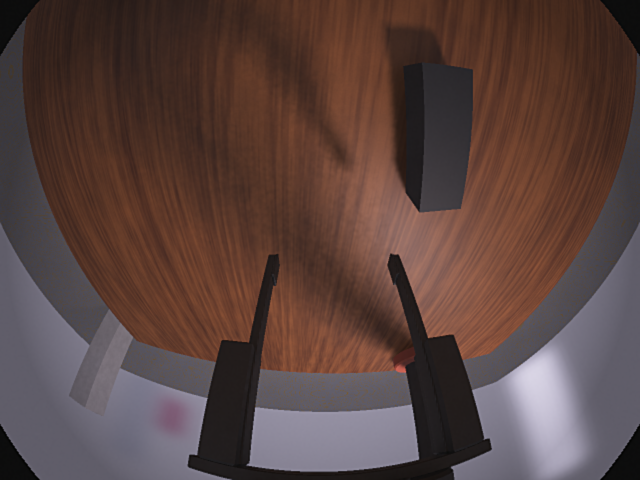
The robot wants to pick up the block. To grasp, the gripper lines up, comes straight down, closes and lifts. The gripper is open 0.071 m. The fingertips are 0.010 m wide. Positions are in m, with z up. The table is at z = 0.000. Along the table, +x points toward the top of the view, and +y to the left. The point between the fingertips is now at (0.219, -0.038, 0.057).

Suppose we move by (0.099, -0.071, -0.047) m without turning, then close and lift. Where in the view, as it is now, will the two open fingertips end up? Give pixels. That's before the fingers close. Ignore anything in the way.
(388, 92) and (476, 111)

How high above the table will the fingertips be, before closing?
0.010 m

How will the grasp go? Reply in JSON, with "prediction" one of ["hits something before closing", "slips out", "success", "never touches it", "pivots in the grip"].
{"prediction": "success"}
